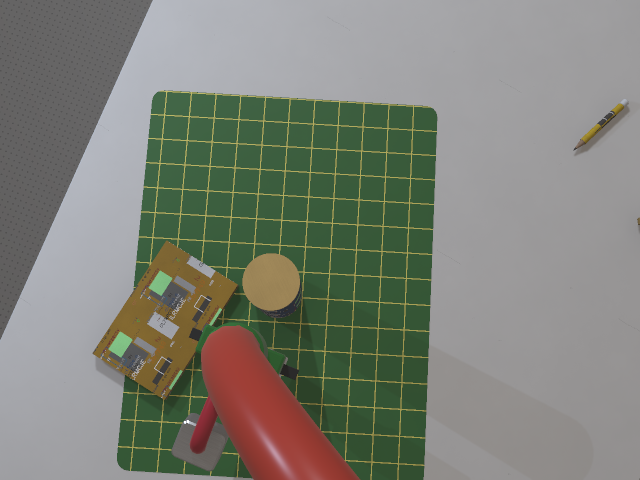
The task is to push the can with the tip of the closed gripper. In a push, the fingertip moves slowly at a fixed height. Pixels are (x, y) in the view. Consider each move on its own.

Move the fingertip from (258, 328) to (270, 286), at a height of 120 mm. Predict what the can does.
It starts to tip over.

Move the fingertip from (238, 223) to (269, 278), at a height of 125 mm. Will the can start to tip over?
Yes
